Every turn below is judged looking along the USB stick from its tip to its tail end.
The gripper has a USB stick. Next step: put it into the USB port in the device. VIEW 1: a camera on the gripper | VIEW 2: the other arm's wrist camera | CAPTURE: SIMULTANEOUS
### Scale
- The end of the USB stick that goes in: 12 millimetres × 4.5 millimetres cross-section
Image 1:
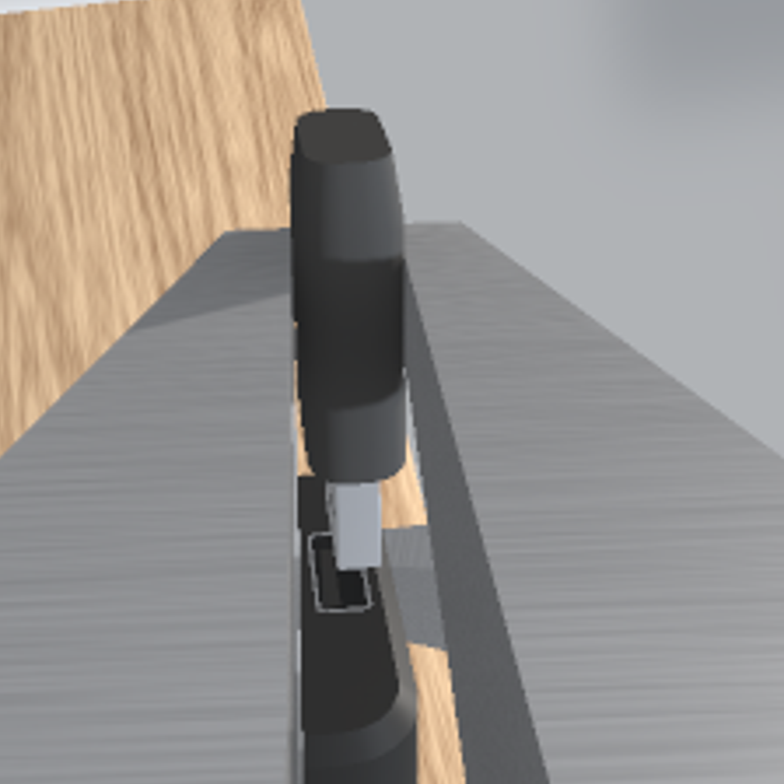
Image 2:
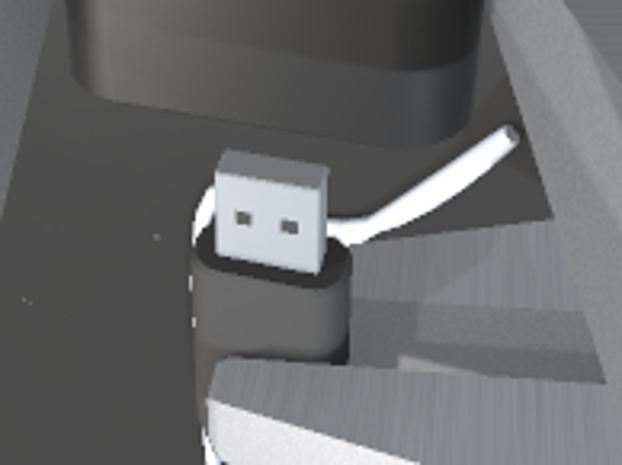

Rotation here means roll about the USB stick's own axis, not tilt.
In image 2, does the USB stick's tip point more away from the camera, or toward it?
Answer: Toward
